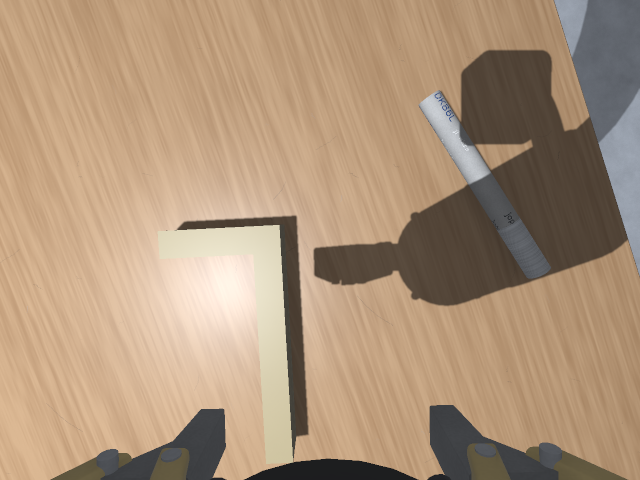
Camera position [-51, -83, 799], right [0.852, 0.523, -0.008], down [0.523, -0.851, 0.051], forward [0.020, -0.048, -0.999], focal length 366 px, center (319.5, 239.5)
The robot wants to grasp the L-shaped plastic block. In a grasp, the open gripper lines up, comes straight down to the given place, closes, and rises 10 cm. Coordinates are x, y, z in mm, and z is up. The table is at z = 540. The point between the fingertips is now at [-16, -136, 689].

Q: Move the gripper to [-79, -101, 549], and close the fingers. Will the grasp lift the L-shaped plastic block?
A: No

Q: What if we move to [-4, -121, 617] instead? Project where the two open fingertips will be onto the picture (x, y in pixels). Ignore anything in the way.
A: [299, 335] and [425, 332]

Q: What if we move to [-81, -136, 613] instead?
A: [156, 280] and [279, 278]

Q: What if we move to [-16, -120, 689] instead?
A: [252, 384] and [458, 380]

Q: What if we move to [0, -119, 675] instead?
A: [302, 390] and [485, 387]
